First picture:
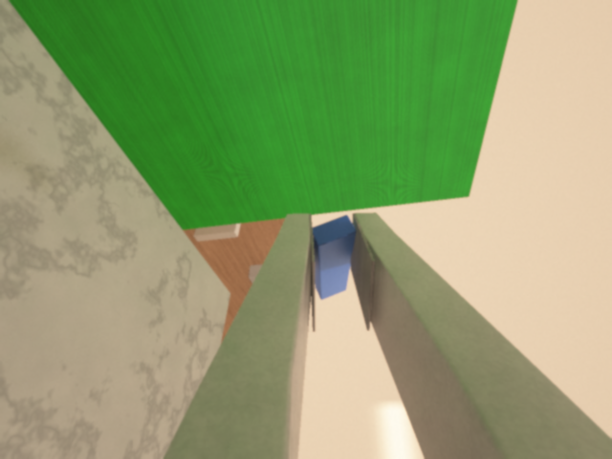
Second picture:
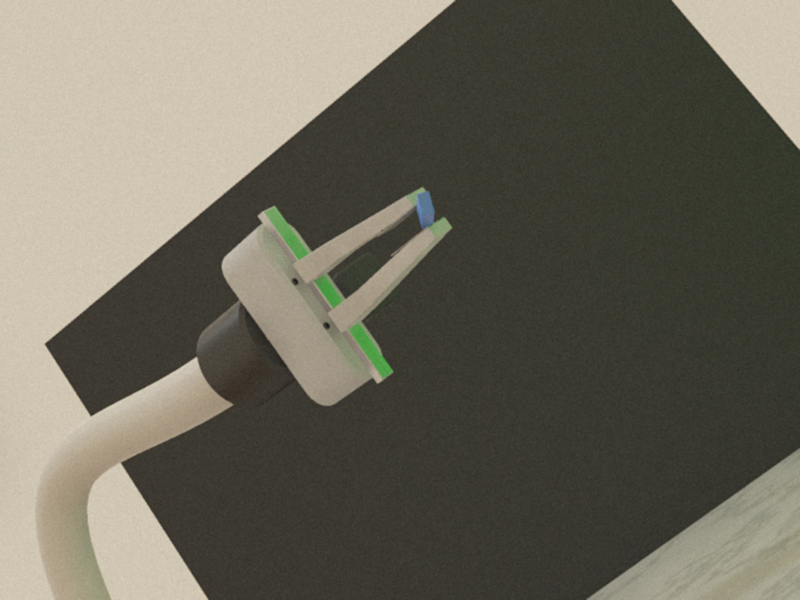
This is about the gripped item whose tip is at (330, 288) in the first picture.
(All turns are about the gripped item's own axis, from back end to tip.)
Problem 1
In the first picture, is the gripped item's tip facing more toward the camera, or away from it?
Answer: Away
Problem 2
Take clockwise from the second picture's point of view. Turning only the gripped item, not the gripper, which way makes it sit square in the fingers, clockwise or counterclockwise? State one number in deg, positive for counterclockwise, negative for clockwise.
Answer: +21
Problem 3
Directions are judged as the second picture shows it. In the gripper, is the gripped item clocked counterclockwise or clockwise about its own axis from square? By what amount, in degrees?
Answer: 21° clockwise
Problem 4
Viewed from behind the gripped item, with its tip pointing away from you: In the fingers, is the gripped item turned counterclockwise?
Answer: Yes
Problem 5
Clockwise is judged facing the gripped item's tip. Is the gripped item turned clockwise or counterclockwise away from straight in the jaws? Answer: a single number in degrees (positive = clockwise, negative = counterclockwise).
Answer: +21
